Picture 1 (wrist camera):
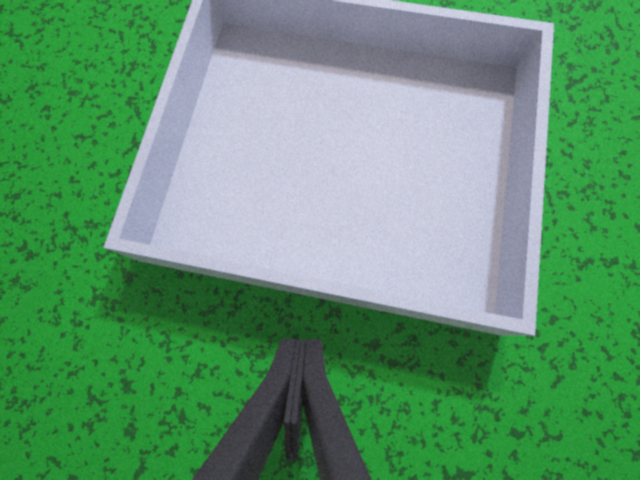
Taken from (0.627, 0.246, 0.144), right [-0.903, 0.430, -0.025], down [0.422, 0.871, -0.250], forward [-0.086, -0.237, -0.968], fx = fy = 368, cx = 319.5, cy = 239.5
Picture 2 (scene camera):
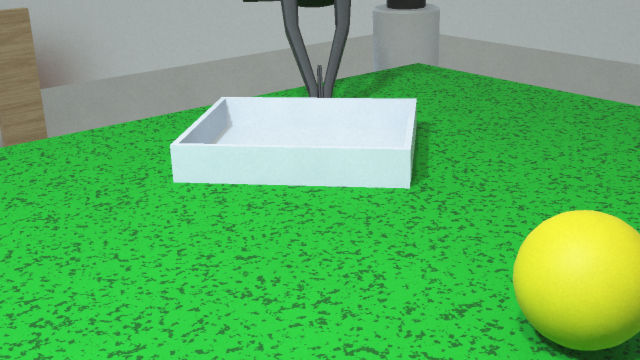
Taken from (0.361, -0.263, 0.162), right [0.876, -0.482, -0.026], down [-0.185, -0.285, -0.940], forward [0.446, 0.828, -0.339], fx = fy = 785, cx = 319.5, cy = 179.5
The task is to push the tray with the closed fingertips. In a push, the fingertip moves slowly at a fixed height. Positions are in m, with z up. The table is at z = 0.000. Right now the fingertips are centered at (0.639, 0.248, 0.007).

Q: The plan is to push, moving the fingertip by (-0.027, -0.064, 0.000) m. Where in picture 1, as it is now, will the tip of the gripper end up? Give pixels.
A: (295, 176)

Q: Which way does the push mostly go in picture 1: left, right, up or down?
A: up

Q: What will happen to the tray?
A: It slides, and turns clockwise by about 10° (seen from above).
